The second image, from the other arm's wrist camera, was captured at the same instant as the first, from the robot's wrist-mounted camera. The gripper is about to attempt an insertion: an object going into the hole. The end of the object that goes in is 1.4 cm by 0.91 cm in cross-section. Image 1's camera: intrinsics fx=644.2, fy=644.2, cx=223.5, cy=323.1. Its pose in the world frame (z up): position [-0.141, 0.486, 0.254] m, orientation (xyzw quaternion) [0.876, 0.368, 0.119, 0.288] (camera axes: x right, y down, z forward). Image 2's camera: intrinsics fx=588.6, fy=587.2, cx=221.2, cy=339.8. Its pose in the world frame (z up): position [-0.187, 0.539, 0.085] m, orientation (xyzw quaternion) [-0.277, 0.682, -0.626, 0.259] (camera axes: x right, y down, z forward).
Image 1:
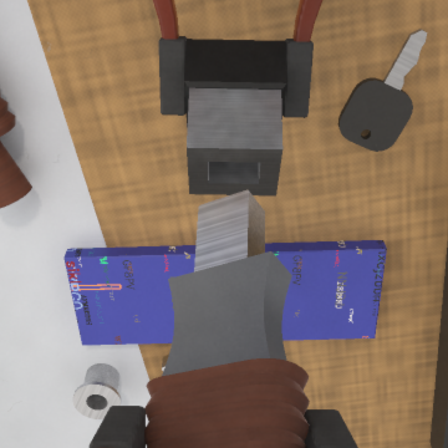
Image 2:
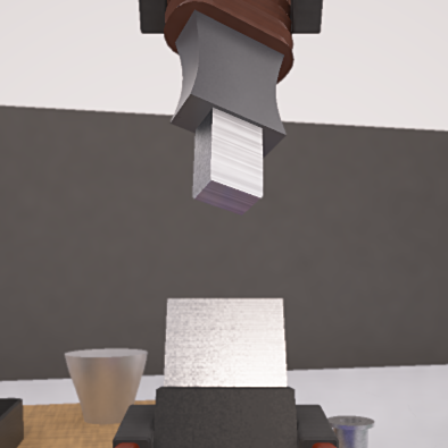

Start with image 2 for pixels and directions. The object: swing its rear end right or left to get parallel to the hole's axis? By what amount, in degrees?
1 degree left
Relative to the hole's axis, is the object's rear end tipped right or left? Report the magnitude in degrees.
1 degree right
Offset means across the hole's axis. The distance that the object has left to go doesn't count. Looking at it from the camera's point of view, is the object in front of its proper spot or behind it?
front
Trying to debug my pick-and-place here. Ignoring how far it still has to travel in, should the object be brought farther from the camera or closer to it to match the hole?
Farther
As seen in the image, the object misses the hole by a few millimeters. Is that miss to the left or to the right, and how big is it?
To the right, 0.7 mm
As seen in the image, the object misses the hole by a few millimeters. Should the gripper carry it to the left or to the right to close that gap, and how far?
To the left, 0.7 mm
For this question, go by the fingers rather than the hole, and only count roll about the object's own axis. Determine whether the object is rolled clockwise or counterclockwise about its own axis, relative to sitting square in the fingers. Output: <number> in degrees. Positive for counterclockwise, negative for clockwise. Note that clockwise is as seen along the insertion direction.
29
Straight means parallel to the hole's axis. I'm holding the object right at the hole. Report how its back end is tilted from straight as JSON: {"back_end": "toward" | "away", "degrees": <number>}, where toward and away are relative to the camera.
{"back_end": "toward", "degrees": 3}
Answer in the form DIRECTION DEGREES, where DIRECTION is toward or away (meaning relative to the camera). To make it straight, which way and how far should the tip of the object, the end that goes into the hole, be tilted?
toward 3
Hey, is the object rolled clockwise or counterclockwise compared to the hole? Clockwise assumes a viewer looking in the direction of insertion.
Counterclockwise
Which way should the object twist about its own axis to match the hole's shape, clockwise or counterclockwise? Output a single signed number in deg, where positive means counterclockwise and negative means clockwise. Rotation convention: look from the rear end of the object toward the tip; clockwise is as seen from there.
-30
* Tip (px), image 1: (232, 207)
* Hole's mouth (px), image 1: (233, 173)
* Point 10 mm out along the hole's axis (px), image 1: (233, 201)
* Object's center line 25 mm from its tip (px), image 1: (228, 293)
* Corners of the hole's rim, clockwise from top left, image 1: (207, 161), (260, 162), (258, 184), (208, 183)
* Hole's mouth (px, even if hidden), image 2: (224, 319)
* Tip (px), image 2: (227, 198)
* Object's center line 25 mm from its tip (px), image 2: (229, 115)
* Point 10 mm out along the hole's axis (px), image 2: (224, 284)
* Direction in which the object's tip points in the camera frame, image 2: [-0.02, 0.93, -0.36]
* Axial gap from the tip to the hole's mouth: 23.7 mm
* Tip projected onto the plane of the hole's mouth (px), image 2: (227, 284)
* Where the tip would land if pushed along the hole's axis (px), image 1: (233, 132)
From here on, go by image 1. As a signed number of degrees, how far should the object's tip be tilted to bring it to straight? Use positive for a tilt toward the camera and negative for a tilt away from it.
+3°
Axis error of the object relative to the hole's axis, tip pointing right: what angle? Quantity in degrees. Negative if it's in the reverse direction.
1
